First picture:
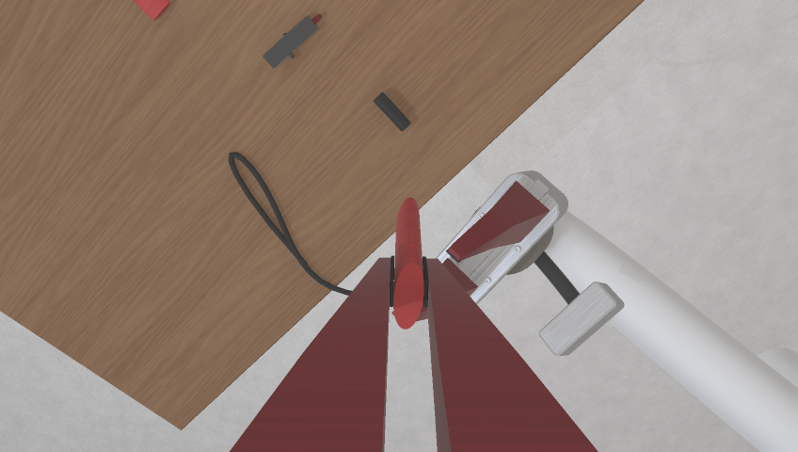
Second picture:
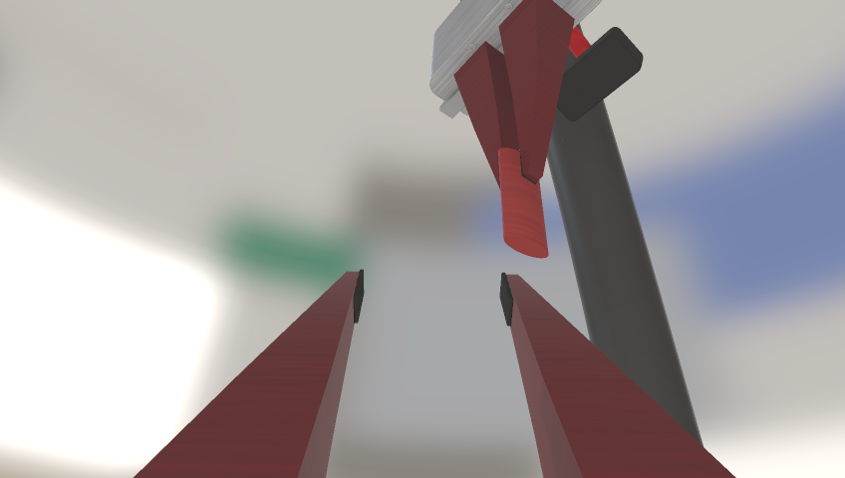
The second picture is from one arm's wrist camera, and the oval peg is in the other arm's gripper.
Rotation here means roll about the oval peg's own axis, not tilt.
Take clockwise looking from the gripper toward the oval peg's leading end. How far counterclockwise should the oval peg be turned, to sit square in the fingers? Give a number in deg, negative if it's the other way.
4.3
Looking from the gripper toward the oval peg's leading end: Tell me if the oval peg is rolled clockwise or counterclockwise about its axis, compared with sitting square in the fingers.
clockwise
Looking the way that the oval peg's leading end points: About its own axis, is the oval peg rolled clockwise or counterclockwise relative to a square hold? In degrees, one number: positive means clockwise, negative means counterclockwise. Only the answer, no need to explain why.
4.3
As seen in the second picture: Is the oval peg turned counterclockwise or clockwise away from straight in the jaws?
counterclockwise
